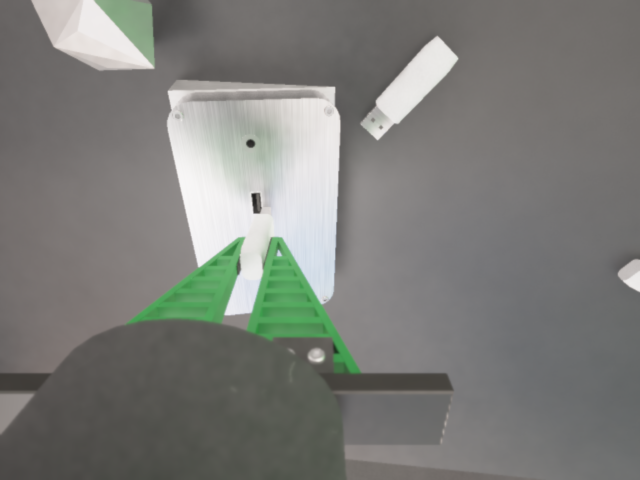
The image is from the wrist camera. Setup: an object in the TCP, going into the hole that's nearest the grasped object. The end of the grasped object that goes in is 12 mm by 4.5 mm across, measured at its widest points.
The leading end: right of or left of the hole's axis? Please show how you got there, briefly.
Leading end at x=267, y=217, hole at x=256, y=203
Gap along the axis ≈ 1.1 mm
Pushed straight in, it lands at x=267, y=216
Its miss has a component of 9.9 px right
Scale that way ≈ 1.96 px/mm
Offset = 9.9 / 1.96 = 5.1 mm
=> Right
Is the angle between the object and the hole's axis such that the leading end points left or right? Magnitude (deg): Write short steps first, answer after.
Leading end at x=267, y=217
30 mm back along its center line: x=258, y=244
If it were straight, that would be at x=269, y=250
The difference has a component of 10.8 px left
At about 2.24 px/mm, that's 10.8 / 2.24 = 4.8 mm
Its tail end leans asin(4.8 / 30) = 9° that way, so its leading end points right
=> 9° right
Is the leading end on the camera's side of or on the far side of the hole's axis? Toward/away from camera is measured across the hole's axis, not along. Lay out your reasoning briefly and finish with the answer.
Leading end at x=267, y=217, hole at x=256, y=203
Gap along the axis ≈ 1.1 mm
Pushed straight in, it lands at x=267, y=216
Its miss has a component of 13.4 px away from the camera
Scale that way ≈ 1.7 px/mm
Offset = 13.4 / 1.7 = 7.9 mm
=> Far side
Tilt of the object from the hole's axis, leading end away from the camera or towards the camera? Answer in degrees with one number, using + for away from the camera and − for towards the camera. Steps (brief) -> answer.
Leading end at x=267, y=217
30 mm back along its center line: x=258, y=244
If it were straight, that would be at x=269, y=250
The difference has a component of 5.8 px towards the camera
At about 1.83 px/mm, that's 5.8 / 1.83 = 3.2 mm
Its tail end leans asin(3.2 / 30) = 6° that way, so its leading end points away from the camera
=> +6
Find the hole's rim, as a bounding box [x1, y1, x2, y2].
[250, 192, 262, 214]
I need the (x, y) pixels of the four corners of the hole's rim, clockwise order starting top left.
x=250, y=192, x=260, y=192, x=262, y=213, x=253, y=214
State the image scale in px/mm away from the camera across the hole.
1.7
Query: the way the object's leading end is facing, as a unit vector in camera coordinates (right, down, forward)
[0.00, -0.46, 0.89]
